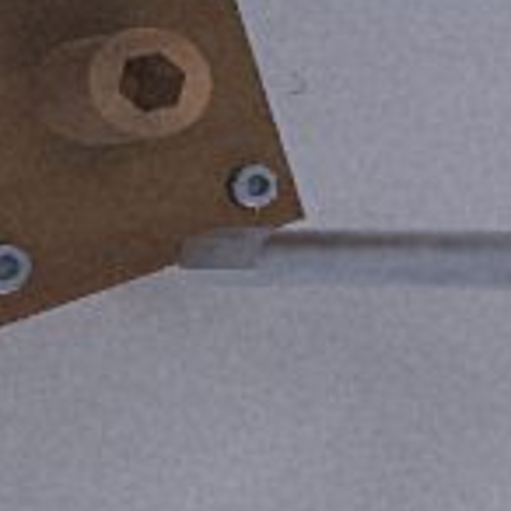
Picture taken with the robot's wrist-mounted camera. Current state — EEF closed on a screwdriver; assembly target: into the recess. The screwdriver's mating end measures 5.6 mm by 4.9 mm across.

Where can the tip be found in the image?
(204, 256)

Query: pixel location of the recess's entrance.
(152, 82)

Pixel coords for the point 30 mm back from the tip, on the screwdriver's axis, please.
(453, 260)

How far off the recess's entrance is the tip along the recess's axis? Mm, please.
1.5 mm

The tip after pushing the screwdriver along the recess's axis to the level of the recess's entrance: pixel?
(194, 257)

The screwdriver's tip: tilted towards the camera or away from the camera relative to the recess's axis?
towards

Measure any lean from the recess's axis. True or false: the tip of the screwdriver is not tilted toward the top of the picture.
False

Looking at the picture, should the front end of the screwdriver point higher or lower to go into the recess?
lower

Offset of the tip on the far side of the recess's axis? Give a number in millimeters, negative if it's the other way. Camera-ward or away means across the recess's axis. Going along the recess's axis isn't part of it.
1.4

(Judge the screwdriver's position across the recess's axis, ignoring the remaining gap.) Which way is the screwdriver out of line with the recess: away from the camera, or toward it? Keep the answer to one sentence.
It is out of line away from the camera.

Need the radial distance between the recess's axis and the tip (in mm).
17.8 mm
